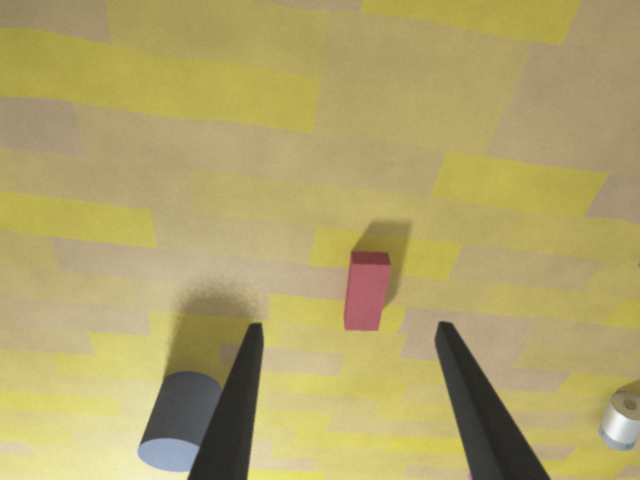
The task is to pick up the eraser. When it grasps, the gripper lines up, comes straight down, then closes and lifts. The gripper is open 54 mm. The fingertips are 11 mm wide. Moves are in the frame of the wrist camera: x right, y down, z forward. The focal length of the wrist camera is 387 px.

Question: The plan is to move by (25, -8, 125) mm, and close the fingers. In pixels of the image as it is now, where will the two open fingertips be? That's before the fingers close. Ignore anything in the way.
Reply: (331, 272) and (416, 272)

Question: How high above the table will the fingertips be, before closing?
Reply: 4 mm

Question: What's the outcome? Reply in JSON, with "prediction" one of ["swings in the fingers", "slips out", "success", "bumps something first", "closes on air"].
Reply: {"prediction": "success"}

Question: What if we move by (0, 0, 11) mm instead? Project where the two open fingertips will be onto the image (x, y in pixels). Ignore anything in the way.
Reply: (267, 324) and (426, 323)

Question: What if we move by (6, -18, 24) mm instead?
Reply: (287, 267) and (431, 266)
